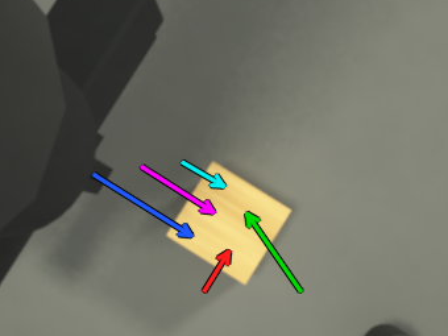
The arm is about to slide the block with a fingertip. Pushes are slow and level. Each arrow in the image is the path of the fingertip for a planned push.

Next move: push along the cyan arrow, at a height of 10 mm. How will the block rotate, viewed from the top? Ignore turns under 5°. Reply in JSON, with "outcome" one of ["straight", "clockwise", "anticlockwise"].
{"outcome": "clockwise"}
